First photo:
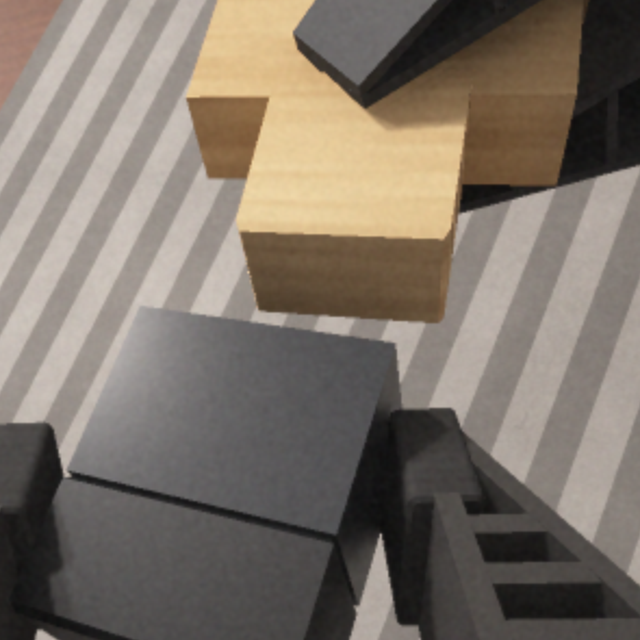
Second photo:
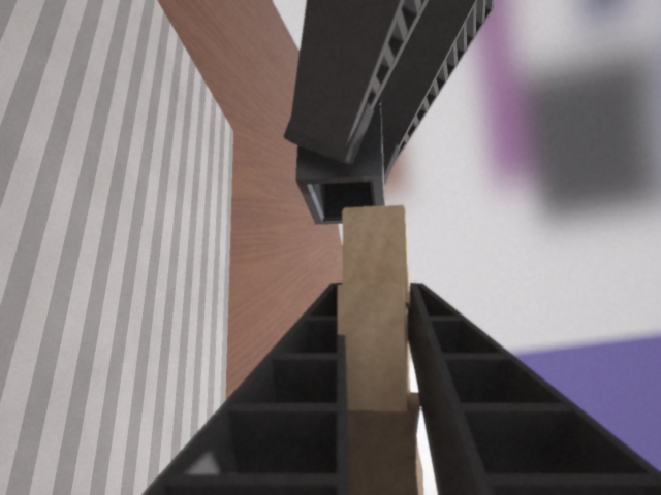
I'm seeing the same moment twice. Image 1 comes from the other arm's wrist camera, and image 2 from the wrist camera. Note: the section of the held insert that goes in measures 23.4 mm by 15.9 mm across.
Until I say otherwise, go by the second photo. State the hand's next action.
Tilt the held insert's rear end 7° nearer to the camera, pivoting on its tip. Twist it 3° clockwise, as seen from its rear end. Shift the held insert 9.4 mm to the left and 7.6 mm further from the camera. Then push it straight in.
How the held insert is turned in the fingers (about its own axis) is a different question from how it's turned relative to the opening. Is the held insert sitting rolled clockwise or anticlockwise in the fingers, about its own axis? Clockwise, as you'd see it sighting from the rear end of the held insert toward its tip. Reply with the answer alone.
Anticlockwise
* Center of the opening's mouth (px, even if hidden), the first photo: (278, 377)
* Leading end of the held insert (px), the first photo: (341, 278)
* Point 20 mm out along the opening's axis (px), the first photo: (323, 253)
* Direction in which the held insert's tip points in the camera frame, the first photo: [-0.23, 0.89, -0.40]
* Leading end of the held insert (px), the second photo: (377, 219)
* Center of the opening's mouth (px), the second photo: (344, 203)
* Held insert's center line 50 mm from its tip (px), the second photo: (381, 408)
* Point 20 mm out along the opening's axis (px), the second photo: (344, 265)
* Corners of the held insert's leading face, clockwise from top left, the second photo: (344, 208), (403, 204), (406, 228), (356, 230)
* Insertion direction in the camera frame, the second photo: [0.01, -0.94, 0.35]
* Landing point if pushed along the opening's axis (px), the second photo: (376, 190)
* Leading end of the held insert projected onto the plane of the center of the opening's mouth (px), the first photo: (320, 341)
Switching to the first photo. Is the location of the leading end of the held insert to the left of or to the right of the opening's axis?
Right
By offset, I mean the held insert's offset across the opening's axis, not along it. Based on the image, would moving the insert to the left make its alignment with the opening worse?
No
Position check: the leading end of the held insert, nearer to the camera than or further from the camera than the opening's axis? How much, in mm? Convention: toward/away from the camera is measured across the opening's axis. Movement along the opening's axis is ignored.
Nearer, 11.6 mm
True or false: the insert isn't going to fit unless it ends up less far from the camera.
False
